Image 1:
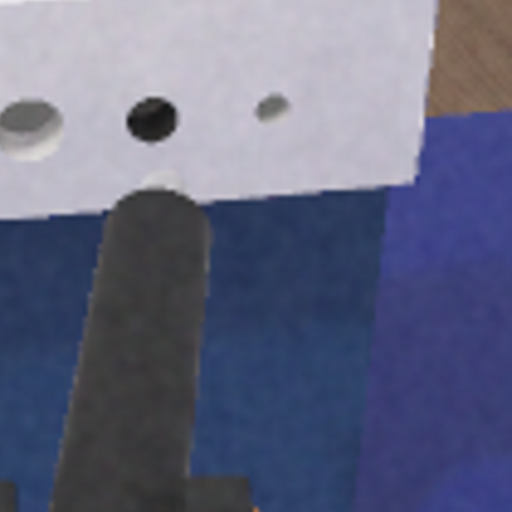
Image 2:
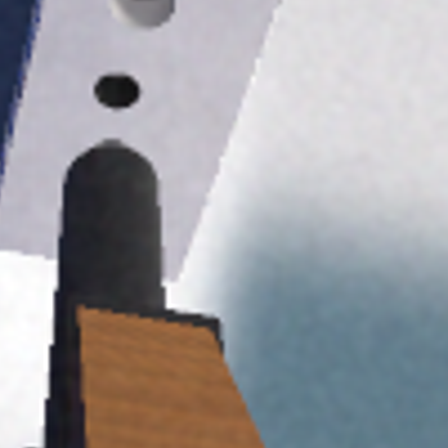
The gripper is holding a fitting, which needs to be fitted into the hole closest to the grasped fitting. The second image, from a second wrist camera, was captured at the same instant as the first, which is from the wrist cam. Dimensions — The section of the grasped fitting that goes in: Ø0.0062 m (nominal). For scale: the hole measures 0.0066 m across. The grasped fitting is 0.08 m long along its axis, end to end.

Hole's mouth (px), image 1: (152, 120)
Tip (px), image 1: (164, 190)
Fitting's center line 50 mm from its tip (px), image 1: (121, 485)
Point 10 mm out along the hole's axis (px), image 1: (166, 159)
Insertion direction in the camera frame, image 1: [-0.16, -0.53, 0.83]
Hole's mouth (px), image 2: (117, 91)
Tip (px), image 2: (111, 157)
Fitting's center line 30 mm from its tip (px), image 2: (110, 272)
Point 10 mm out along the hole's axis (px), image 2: (114, 135)
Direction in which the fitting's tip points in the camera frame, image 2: [-0.01, -0.40, 0.92]
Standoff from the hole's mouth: 16.3 mm
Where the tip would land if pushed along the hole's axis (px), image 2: (116, 83)
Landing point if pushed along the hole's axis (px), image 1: (142, 124)
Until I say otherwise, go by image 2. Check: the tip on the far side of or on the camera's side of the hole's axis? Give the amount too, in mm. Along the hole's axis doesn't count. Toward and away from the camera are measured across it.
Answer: Camera's side, 1.5 mm
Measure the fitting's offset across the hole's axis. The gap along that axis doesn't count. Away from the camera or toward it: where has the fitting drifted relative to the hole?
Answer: Toward it
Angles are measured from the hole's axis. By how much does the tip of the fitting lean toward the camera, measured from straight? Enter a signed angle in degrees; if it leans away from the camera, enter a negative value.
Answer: -15°
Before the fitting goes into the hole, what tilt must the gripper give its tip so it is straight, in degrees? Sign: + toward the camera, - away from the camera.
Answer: +15°
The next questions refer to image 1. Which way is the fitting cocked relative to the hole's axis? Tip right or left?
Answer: Right
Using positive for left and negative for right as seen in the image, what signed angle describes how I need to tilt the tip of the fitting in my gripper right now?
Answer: 15°
